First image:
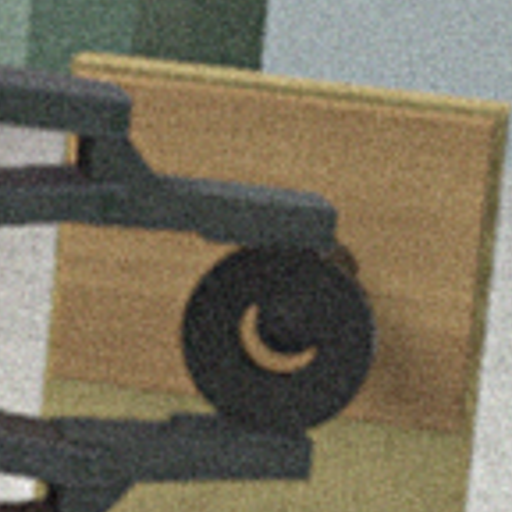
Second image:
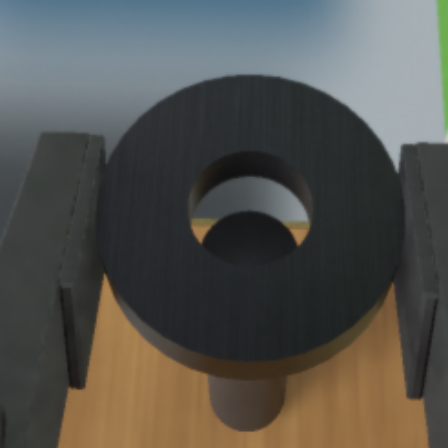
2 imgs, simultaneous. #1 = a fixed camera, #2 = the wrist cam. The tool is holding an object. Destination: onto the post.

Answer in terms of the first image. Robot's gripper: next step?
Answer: It's lined up and straight, so guide it straight on.

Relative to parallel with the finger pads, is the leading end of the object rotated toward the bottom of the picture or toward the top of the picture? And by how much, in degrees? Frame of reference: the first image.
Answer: 0 degrees
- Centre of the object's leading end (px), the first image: (281, 332)
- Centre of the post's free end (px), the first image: (287, 323)
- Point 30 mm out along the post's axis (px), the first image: (264, 355)
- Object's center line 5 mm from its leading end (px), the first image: (277, 337)
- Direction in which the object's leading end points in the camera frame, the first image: [0.27, -0.11, 0.96]
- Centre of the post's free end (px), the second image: (249, 257)
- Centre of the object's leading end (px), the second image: (250, 231)
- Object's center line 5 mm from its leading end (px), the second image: (250, 213)
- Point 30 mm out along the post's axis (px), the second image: (250, 144)
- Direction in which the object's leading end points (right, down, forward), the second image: [0.00, 0.58, 0.82]
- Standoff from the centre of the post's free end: 8.2 mm
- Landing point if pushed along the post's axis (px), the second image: (249, 258)
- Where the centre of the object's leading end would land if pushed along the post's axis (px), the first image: (287, 323)
